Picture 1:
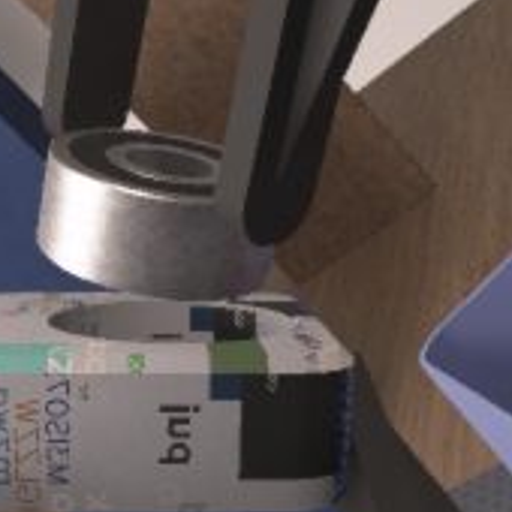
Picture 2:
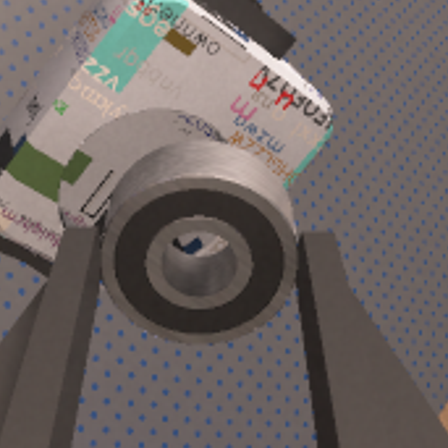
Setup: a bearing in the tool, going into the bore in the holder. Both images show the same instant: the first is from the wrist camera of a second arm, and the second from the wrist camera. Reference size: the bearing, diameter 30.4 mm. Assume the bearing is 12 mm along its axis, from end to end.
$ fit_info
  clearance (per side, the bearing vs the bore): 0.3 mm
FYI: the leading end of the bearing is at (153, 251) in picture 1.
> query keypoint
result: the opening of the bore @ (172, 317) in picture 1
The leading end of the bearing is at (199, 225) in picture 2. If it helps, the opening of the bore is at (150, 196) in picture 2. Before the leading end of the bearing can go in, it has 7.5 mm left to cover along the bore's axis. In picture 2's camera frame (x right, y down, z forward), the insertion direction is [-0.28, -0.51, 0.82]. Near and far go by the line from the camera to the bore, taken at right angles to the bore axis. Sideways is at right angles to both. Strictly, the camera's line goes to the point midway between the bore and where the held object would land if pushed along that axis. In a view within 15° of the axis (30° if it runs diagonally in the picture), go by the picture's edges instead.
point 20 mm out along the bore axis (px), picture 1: (173, 157)
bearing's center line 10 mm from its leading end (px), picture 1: (166, 179)
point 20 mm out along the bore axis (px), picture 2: (181, 258)
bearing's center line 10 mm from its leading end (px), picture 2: (199, 257)
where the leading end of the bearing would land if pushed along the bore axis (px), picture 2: (187, 203)
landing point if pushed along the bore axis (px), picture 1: (153, 308)
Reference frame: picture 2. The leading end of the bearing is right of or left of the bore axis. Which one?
right
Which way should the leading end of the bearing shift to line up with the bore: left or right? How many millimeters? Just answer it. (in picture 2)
left, 5 mm
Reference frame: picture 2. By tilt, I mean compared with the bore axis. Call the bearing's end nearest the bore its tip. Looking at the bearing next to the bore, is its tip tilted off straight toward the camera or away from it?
Its tip is tilted off away from the camera.
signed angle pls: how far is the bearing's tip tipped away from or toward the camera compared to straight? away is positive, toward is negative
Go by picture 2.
+8°
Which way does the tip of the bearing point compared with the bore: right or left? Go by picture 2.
Right
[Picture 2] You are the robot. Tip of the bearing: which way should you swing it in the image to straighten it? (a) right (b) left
b
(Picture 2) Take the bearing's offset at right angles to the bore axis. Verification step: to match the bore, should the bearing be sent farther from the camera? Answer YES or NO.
NO
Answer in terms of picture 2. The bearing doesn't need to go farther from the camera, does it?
No, it doesn't.
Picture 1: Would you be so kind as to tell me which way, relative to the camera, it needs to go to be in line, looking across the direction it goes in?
Toward the camera
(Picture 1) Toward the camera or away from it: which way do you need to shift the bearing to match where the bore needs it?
Toward
